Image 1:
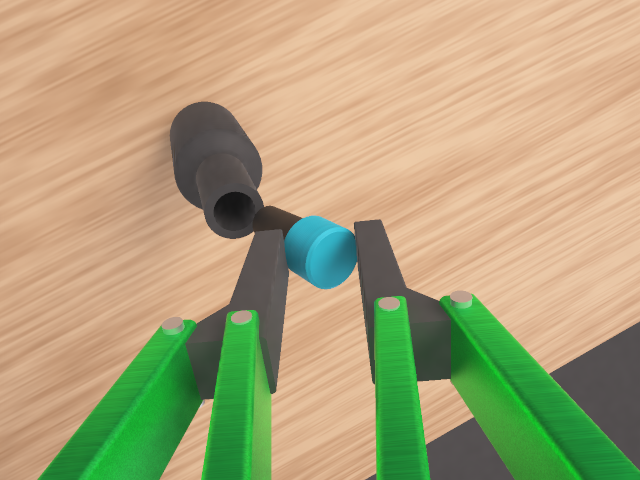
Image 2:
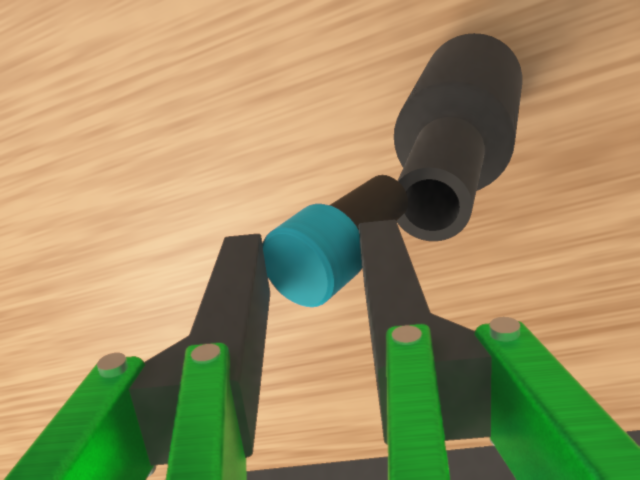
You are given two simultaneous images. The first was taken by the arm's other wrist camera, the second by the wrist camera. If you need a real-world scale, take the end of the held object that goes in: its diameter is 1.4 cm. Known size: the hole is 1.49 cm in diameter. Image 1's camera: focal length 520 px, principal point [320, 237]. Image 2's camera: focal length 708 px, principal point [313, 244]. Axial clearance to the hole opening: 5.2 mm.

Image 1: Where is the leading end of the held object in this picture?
[267, 222]
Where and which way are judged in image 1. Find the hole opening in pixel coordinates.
[234, 211]
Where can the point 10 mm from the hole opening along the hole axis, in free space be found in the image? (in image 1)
[238, 222]
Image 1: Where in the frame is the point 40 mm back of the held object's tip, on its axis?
[335, 259]
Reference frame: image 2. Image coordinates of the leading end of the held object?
[386, 197]
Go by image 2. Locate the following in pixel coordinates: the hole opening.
[430, 205]
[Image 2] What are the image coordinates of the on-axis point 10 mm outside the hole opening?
[425, 222]
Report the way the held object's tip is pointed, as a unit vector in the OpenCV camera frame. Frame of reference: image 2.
[0.57, -0.44, 0.69]
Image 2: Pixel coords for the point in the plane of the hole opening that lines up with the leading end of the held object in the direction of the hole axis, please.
[390, 188]
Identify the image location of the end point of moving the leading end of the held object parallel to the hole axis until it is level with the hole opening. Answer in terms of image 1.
[265, 217]
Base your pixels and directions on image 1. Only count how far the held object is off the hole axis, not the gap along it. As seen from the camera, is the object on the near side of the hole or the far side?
far
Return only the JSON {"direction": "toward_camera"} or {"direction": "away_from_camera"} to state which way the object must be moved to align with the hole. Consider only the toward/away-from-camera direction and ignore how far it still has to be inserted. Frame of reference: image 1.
{"direction": "toward_camera"}
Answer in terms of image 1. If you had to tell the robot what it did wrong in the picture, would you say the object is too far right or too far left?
I'd say it's too far right.
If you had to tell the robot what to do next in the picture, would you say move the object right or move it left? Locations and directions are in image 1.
I'd say move it left.
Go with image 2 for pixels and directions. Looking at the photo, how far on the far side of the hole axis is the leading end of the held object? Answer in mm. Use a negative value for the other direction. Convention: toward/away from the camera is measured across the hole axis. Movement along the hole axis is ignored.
-0.3
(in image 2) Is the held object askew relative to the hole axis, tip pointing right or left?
right
